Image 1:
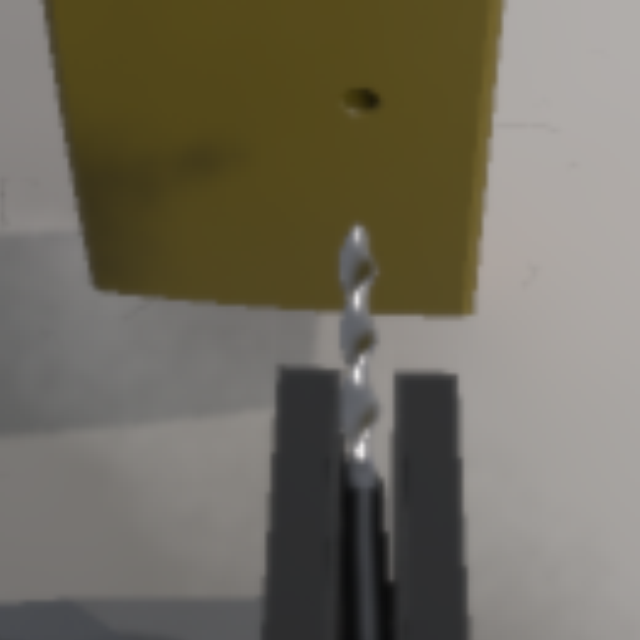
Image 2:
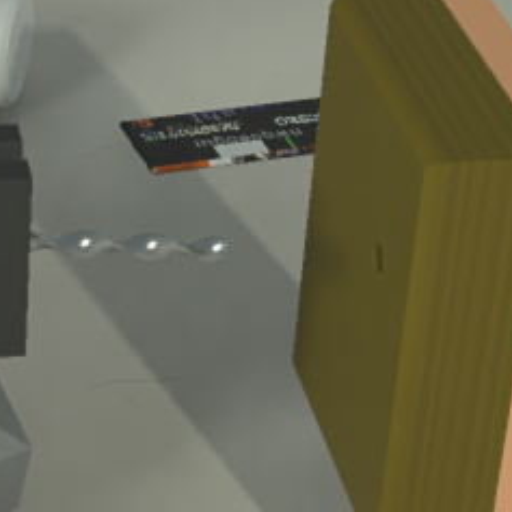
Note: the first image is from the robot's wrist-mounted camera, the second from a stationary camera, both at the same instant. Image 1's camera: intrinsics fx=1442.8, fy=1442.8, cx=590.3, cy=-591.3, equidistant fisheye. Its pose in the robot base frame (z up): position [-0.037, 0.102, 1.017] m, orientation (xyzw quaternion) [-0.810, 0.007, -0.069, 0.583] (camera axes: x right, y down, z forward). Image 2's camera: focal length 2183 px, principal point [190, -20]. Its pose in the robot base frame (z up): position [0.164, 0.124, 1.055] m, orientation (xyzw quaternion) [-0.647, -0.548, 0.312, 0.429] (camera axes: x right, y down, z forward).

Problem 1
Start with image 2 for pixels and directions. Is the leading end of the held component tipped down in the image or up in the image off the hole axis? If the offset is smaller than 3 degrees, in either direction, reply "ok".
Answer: down
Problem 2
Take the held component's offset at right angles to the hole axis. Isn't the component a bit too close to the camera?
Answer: Yes
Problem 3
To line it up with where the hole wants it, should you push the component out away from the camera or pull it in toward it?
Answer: Push out
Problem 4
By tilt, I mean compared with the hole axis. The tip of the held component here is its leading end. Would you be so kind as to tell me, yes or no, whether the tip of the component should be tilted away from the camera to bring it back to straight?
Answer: No
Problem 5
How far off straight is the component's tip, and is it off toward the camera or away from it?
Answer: 5.9°, away from the camera
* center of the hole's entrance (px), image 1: [360, 102]
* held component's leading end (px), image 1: [357, 237]
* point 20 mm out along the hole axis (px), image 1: [353, 267]
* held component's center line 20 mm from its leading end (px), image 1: [360, 417]
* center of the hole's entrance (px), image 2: [377, 258]
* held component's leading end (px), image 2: [223, 249]
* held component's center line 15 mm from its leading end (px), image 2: [97, 244]
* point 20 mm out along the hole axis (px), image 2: [210, 268]
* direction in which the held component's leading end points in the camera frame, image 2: [0.95, 0.08, 0.30]
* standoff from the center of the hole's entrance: 19 mm
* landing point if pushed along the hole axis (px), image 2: [380, 240]
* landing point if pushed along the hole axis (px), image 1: [364, 82]
